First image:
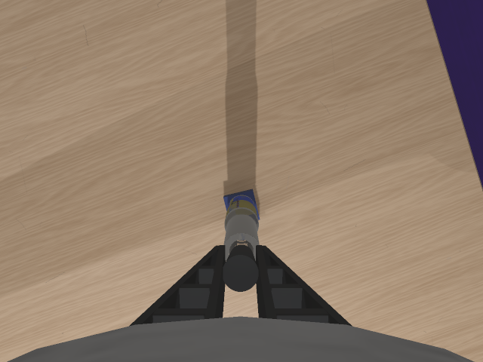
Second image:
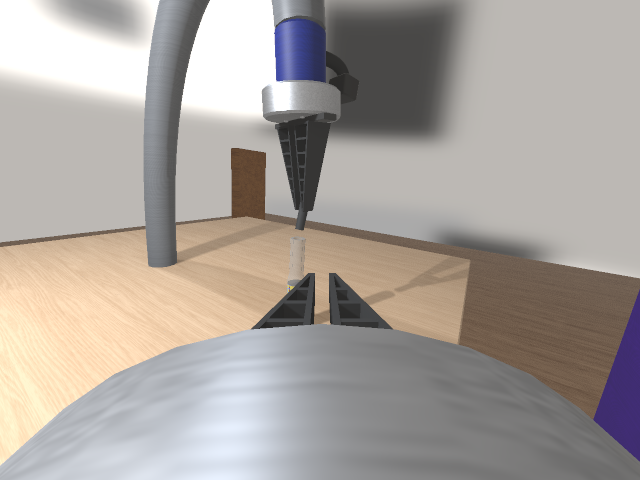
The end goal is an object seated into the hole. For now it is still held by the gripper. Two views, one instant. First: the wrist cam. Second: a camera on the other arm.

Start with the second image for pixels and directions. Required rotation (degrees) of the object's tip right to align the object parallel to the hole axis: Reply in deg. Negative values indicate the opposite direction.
9

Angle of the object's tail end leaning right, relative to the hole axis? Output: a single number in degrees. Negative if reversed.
9

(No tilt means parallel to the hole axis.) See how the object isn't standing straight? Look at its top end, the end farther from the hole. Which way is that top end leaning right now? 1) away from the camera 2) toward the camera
1

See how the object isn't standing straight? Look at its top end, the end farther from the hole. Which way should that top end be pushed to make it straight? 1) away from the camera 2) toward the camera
2

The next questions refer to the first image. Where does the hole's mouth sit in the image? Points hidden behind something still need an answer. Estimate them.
(241, 251)

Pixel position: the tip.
(241, 256)

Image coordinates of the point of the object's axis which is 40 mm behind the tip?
(240, 271)

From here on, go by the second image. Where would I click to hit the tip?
(299, 229)

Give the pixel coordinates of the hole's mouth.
(298, 238)

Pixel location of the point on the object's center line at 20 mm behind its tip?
(302, 213)

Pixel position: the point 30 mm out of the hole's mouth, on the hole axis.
(299, 214)

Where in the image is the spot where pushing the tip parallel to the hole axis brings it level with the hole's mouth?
(298, 238)

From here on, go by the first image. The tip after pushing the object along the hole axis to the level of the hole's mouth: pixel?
(241, 249)

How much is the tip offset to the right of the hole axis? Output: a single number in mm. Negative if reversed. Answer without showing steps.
0

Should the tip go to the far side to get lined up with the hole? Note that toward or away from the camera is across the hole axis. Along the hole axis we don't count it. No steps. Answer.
yes

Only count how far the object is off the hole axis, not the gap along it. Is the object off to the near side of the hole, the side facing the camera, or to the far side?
near
